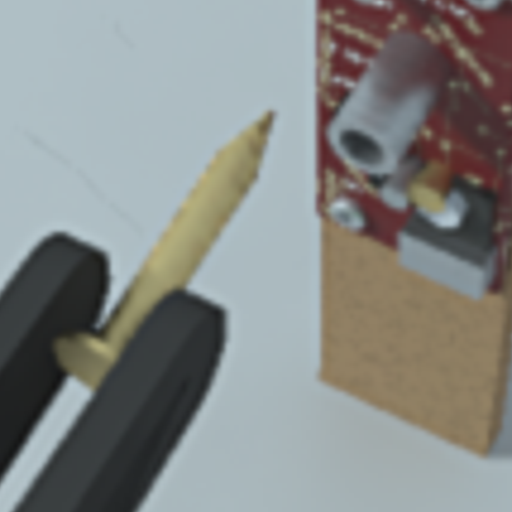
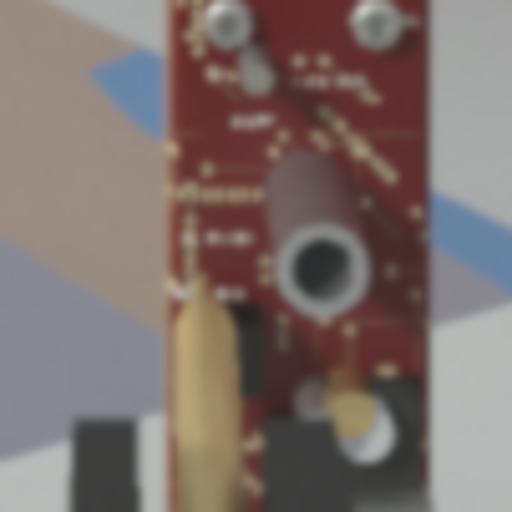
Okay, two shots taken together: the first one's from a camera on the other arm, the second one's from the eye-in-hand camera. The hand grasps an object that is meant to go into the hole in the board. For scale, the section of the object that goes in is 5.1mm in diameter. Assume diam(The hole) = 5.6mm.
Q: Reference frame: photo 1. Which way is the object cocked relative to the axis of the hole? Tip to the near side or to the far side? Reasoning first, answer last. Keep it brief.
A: If it were straight, the object would be seen about 60° from end-on
It's seen about 63° from end-on
Its rear end leans 63 - 60 = 3° to the far side, so its tip points to the near side
Answer: near side
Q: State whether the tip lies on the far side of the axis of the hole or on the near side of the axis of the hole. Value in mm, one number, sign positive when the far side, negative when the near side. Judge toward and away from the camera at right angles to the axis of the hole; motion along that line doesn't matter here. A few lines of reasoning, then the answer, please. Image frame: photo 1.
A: Photo 1: tip at (272, 111), hole at (362, 148)
Photo 2: tip at (202, 276), hole at (322, 270)
Let g be the gap along the axis, d the offset away from photo 1's camera, and s the offset to the right in photo 1
s ≈ -10.0 mm
In photo 1 it looks 2.0 mm out along the axis: 0.86 g + 0.51 d + 0.01 s = 2.0
In photo 2 it looks -10.6 mm across the axis (right is positive): -0.5 d + 0.86 s = -10.6
Solving: g = 0.1 mm, d = 4.0 mm
Answer: 4.0
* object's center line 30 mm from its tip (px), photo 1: (126, 333)
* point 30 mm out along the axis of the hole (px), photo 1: (222, 367)
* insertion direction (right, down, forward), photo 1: [0.47, -0.77, 0.43]
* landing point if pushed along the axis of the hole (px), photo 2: (202, 275)
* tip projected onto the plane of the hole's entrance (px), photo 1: (273, 110)
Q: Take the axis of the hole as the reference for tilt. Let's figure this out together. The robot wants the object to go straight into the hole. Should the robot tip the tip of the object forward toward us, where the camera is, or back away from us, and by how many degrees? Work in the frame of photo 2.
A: Back away from us, 3 degrees.
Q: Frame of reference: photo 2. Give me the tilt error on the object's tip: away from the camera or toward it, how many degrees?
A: Toward the camera, 3°
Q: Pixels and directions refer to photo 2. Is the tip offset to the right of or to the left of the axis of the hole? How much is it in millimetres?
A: left, 10.7 mm
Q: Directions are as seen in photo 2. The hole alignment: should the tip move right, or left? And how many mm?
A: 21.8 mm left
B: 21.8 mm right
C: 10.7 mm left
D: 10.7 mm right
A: D
